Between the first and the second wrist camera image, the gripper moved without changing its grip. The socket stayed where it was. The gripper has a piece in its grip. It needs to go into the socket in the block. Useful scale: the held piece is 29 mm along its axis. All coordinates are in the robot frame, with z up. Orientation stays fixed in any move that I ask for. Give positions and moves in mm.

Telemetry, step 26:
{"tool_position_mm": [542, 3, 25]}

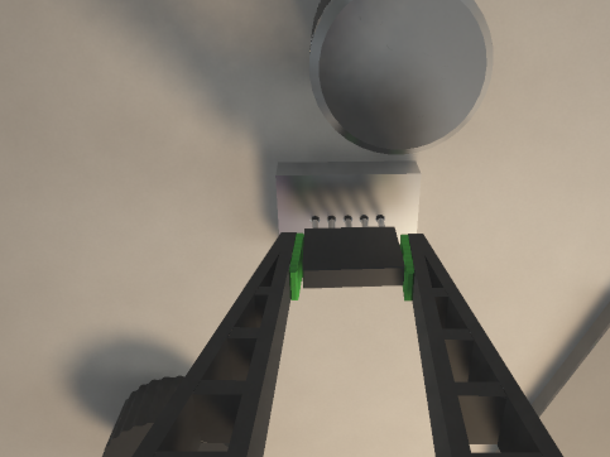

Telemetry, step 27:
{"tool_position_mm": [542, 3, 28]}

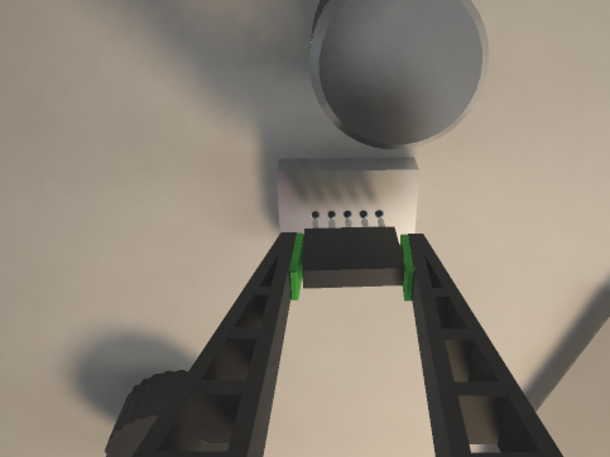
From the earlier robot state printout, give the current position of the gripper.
[542, 3, 28]
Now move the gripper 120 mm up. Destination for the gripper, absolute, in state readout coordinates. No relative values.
[542, 3, 148]
